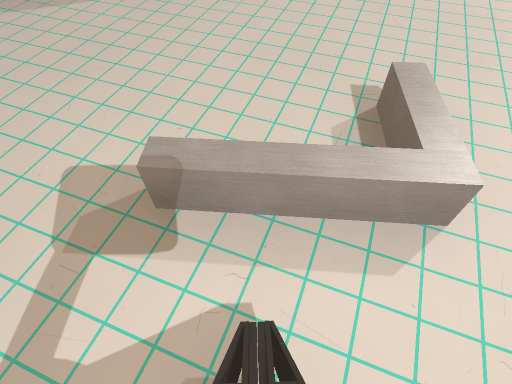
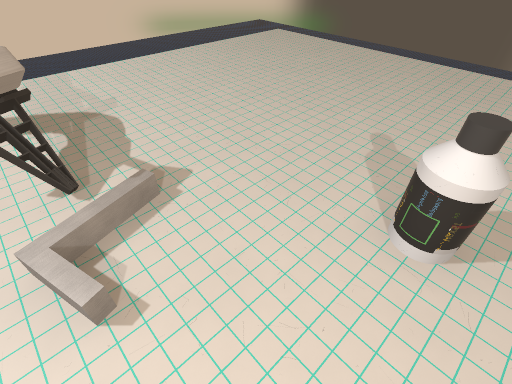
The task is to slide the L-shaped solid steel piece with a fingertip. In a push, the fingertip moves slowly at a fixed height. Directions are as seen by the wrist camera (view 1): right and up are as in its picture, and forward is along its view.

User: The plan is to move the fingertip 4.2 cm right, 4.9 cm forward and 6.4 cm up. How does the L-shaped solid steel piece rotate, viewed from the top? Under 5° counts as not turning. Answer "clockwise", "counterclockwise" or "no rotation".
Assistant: no rotation

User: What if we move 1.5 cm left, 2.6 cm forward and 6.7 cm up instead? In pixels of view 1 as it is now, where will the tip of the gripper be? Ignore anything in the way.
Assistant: (221, 147)
